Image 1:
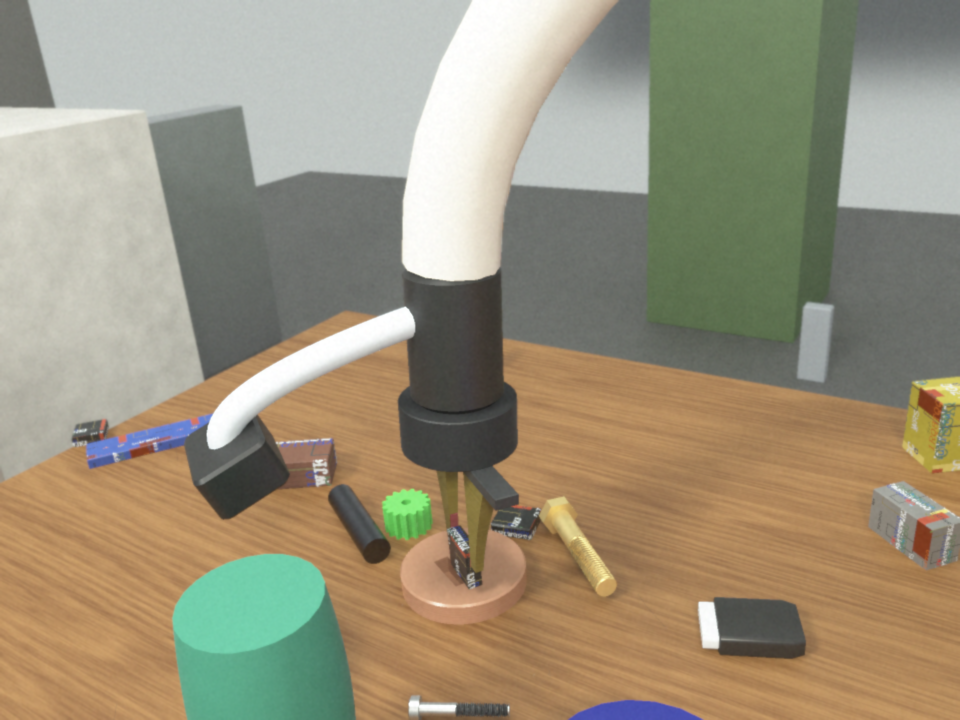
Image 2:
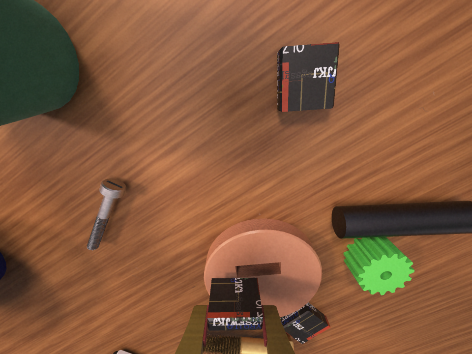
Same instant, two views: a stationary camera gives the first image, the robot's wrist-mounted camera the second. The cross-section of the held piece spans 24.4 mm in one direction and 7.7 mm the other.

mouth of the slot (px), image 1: (451, 571)
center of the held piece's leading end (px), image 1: (466, 575)
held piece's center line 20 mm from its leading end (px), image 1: (463, 543)
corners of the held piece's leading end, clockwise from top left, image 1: (453, 565), (463, 562), (480, 585), (469, 589)
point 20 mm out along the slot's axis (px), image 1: (448, 540)
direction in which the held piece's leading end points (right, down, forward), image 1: [0.08, 0.92, 0.37]
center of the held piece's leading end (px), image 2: (234, 282)
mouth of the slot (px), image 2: (258, 270)
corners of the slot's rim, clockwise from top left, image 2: (235, 266), (280, 262), (281, 273), (236, 277)
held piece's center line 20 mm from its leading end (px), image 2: (235, 318)
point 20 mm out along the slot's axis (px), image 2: (262, 302)
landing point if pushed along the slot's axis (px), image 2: (234, 274)
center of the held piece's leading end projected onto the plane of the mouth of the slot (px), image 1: (467, 583)
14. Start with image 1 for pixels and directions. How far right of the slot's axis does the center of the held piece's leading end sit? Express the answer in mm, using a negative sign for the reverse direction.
7.6
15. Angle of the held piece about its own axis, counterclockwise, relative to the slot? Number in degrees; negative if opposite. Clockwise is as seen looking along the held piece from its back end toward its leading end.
-7
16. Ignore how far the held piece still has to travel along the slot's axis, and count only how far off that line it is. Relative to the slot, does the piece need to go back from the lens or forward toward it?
Back from the lens, 11.5 mm.
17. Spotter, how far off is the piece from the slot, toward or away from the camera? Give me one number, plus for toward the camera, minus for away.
+11.5 mm
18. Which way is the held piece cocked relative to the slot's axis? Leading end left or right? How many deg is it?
right, 1 degree
